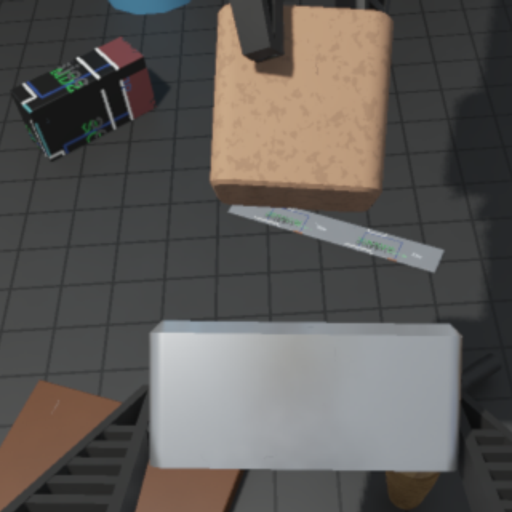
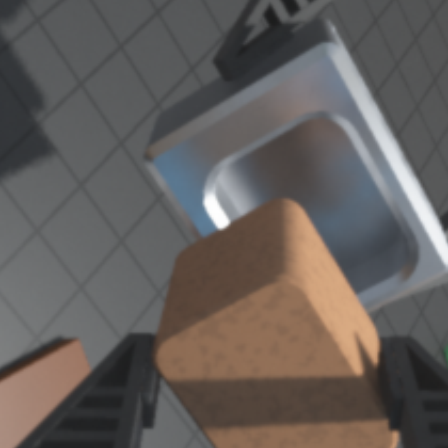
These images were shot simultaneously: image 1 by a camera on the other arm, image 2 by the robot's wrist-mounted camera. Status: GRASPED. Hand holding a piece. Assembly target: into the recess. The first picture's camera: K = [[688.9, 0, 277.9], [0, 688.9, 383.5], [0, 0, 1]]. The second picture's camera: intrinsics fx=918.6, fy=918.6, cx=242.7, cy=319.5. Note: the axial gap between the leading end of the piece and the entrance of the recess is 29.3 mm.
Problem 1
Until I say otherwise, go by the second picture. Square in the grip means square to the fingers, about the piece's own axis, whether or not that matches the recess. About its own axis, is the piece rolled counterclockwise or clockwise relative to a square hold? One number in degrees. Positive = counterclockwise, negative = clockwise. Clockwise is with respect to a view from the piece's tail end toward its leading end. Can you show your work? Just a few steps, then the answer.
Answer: Across its leading end, its midline runs from (219, 332) to (335, 270)
Square in the fingers, that would run from (209, 300) to (343, 303)
So it's rolled about 32° counterclockwise
Answer: 32

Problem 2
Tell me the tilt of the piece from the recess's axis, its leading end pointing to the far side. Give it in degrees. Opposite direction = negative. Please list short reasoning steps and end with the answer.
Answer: Leading end at (276, 301)
30 mm back along its center line: (277, 377)
If it were straight, that would be at (279, 384)
The difference has a component of 7.2 px to the near side
At about 5.05 px/mm, that's 7.2 / 5.05 = 1.4 mm
Its tail end leans asin(1.4 / 30) = 3° that way, so its leading end points to the far side
Answer: 3

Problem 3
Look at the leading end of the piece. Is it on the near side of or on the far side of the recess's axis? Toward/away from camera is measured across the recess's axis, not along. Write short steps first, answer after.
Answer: The second picture: leading end at (276, 301), recess at (313, 225)
The first picture: leading end at (295, 199), recess at (288, 324)
Let g be the gap along the axis, d the offset away from the second picture's camera, and s the offset to the right in the second picture
s ≈ -8.9 mm
In the second picture it looks 13.8 mm out along the axis: 0.39 g + 0.92 d + 0.05 s = 13.8
In the first picture it looks 29.1 mm out along the axis: 1.0 g - 0.01 d + 0.02 s = 29.1
Solving: g = 29.3 mm, d = 3.1 mm
Answer: Far side

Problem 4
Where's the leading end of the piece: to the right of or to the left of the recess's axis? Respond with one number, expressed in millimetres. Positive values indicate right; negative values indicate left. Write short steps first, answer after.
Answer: Leading end at (276, 301), recess at (313, 225)
Gap along the axis ≈ 29.3 mm
Pushed straight in, it lands at (274, 241)
Its miss has a component of 39.8 px left
Scale that way ≈ 4.49 px/mm
Offset = 39.8 / 4.49 = 8.9 mm
Answer: -8.9
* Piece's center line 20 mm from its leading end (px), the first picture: (300, 111)
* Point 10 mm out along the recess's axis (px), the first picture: (289, 279)
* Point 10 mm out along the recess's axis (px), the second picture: (315, 244)
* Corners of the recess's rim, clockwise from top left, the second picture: (200, 183), (332, 107), (421, 265), (297, 329)
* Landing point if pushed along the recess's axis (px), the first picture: (293, 325)

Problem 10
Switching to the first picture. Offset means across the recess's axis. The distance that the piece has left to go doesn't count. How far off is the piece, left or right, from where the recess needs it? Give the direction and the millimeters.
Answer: 1.1 mm right

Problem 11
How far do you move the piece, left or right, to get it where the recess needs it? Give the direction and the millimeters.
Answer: 1.1 mm left

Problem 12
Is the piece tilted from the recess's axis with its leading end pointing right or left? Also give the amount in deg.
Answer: 3° left

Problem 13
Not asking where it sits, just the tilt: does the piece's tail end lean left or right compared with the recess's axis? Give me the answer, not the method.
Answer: Right
